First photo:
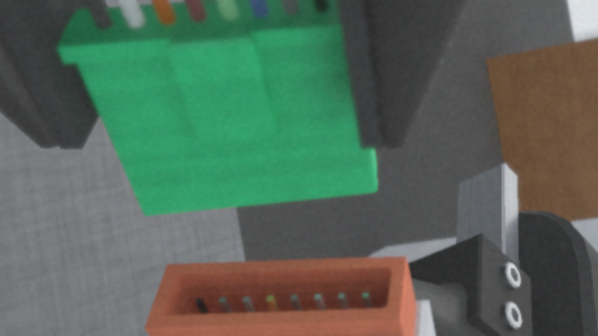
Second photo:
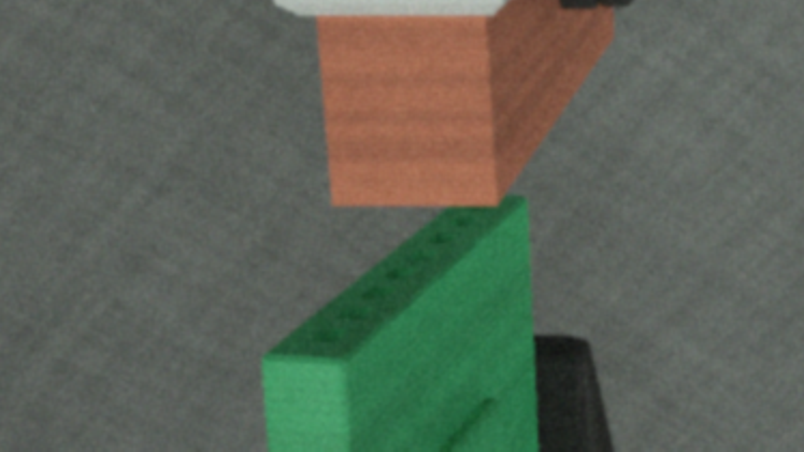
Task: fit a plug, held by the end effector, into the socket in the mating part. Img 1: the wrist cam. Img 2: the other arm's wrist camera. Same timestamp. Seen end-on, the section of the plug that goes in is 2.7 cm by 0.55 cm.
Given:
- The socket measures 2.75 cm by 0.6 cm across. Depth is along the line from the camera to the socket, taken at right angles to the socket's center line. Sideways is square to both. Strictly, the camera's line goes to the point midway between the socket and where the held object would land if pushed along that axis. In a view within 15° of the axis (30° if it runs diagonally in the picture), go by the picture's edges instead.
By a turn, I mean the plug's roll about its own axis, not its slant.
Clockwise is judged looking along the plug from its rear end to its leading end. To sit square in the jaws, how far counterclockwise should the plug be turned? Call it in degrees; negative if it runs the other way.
-8

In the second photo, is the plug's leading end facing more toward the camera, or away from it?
toward

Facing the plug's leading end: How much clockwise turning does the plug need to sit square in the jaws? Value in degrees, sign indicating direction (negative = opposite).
-8
